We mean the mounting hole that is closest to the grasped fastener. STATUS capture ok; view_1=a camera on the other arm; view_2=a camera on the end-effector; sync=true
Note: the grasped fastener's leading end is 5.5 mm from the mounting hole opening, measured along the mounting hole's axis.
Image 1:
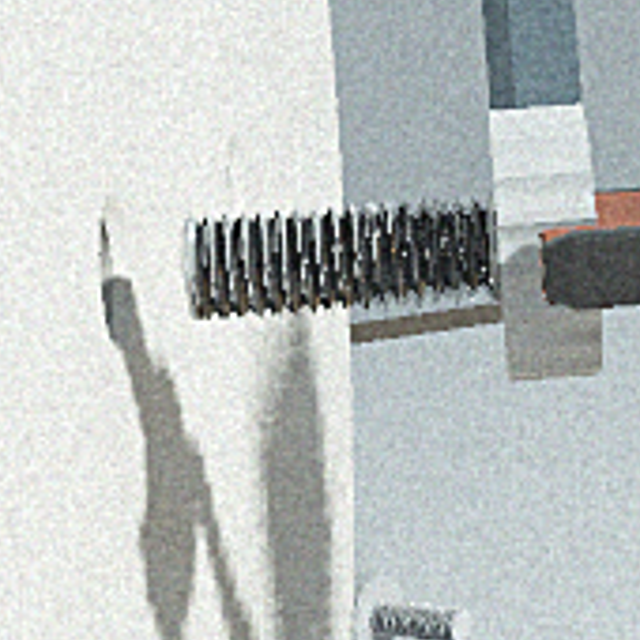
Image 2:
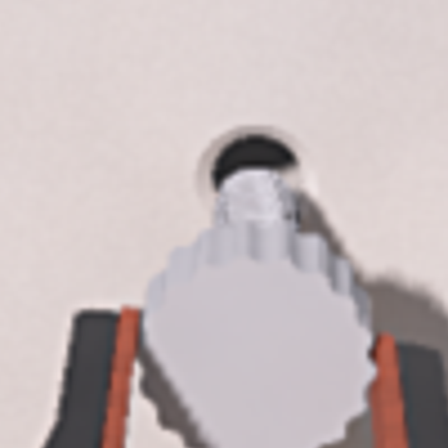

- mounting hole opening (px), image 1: x=116, y=273
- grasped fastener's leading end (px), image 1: x=191, y=268
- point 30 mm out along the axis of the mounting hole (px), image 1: x=531, y=244
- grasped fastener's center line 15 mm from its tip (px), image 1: x=398, y=254
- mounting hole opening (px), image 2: x=256, y=181
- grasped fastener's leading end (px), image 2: x=256, y=206
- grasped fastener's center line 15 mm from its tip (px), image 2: x=255, y=283
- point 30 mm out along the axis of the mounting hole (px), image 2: x=255, y=338
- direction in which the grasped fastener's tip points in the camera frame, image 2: [0.04, -0.31, 0.95]
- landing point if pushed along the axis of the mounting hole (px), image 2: x=256, y=181
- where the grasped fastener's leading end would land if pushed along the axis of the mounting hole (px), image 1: x=116, y=273
